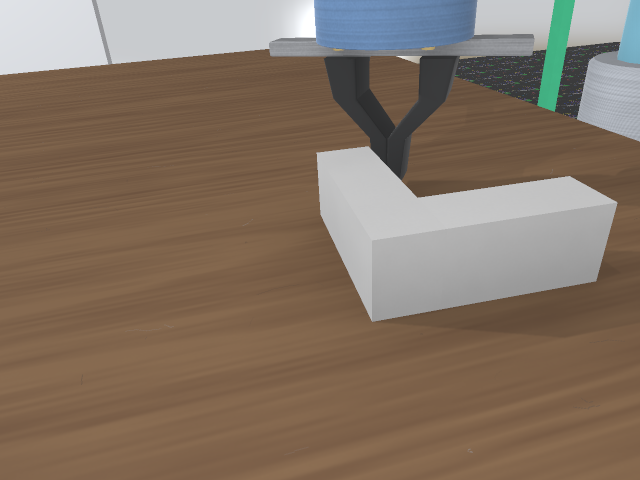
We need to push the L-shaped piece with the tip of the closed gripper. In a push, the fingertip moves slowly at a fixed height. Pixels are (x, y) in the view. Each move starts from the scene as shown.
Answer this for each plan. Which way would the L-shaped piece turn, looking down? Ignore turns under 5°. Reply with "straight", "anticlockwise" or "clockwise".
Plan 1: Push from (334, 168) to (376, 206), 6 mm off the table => straight
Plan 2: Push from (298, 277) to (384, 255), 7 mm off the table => straight
